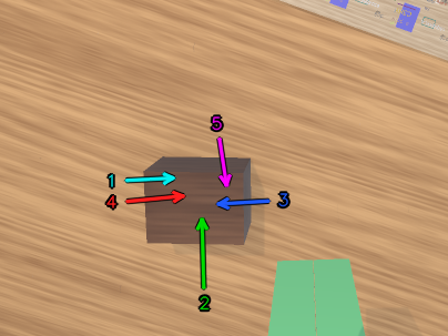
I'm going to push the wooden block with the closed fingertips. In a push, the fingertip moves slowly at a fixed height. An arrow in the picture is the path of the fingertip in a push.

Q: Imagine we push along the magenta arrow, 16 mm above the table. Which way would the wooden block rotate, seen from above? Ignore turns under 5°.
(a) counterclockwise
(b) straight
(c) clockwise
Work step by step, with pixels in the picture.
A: The push goes from (219, 139) to (226, 185).
In the picture, it goes mostly down.
The center of mass is at (201, 198).
The push's line passes right of the center of mass.
Pushing down, right of the center of mass, turns it clockwise.
Answer: c
